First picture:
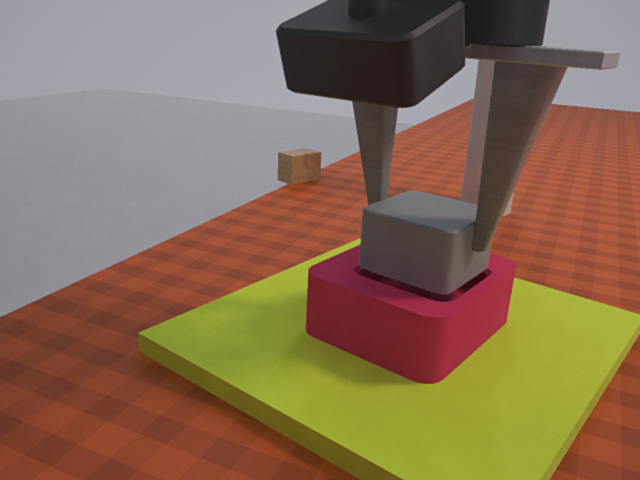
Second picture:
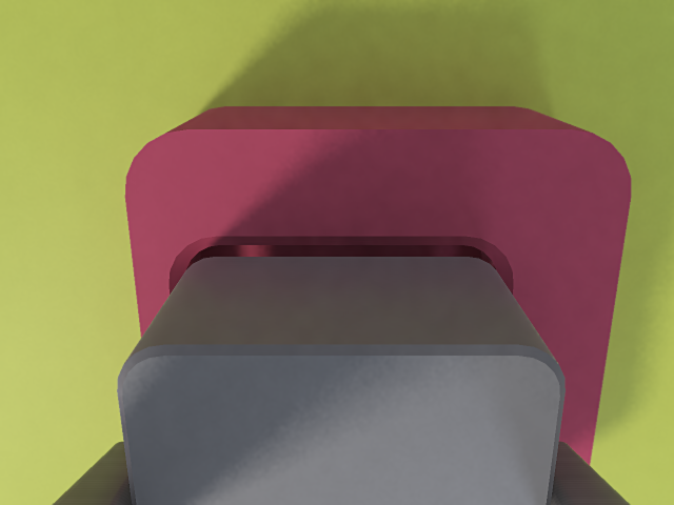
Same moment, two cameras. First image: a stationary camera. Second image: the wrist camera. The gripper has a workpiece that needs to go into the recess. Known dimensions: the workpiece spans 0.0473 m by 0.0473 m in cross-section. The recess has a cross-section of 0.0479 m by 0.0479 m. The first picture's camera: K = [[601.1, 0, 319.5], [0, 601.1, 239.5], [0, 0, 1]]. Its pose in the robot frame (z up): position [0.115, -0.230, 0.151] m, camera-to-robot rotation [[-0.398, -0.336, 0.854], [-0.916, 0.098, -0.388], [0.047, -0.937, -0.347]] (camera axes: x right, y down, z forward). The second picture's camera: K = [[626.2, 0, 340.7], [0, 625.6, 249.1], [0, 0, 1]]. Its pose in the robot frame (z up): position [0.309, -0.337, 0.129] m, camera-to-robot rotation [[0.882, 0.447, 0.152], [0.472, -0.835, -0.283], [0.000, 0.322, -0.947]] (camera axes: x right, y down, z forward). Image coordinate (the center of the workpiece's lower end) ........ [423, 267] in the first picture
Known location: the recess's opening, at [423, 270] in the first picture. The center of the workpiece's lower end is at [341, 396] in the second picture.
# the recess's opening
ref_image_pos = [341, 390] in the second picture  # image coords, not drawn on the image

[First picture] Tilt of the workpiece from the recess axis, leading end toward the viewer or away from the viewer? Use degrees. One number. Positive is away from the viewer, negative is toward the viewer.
0

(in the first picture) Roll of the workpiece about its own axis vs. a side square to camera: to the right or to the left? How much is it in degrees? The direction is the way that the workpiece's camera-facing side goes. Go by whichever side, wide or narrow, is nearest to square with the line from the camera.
27° left

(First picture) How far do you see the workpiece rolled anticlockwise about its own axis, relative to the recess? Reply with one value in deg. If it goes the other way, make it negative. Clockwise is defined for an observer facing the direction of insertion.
0

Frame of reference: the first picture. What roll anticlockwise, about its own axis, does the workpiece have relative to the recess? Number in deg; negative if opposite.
0
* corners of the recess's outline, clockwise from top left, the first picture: [352, 270], [405, 245], [491, 270], [445, 302]
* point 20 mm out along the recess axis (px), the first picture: [427, 230]
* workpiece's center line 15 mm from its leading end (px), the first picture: [427, 237]
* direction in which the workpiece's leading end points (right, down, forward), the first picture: [-0.05, 0.94, 0.35]
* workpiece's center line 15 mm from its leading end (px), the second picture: [341, 457]
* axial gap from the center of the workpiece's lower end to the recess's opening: 2 mm
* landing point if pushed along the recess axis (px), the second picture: [341, 390]
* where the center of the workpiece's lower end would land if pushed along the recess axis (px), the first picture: [423, 270]
